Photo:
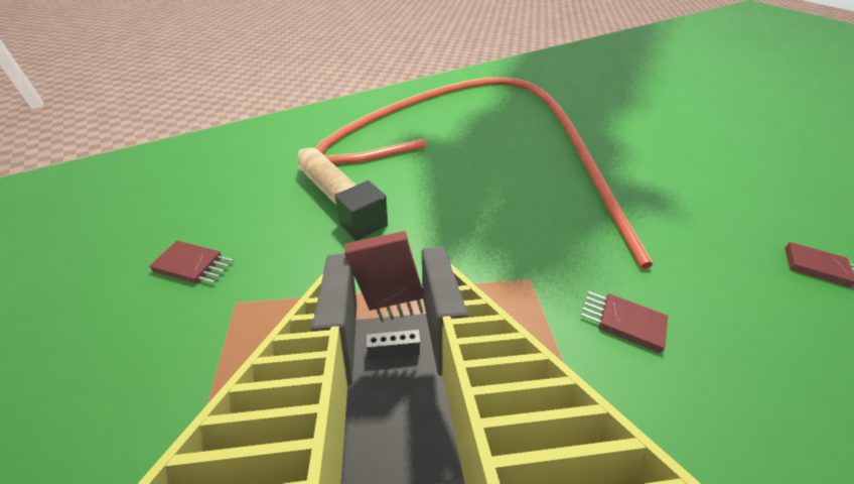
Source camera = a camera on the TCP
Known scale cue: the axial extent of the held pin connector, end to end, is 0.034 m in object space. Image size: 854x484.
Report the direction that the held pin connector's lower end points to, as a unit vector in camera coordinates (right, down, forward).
[0.19, 0.76, 0.62]
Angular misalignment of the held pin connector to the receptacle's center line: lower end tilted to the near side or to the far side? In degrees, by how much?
7 deg to the near side
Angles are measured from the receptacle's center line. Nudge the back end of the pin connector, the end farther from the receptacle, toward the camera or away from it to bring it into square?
Toward the camera
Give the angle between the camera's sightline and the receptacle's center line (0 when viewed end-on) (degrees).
32
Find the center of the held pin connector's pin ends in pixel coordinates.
(402,316)
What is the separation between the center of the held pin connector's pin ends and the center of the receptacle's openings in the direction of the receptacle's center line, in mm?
10.8
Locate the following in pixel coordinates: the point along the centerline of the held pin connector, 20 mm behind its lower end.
(387,275)
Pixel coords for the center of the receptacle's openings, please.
(393,338)
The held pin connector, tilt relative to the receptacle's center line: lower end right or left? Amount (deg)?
12 deg right
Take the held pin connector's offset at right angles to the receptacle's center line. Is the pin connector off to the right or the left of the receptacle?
It's off to the right.
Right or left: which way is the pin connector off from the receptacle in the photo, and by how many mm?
Right, 3.6 mm
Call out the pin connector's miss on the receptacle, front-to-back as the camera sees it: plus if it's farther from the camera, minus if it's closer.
+1.7 mm
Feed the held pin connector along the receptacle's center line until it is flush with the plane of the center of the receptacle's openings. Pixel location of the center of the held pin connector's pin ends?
(402,333)
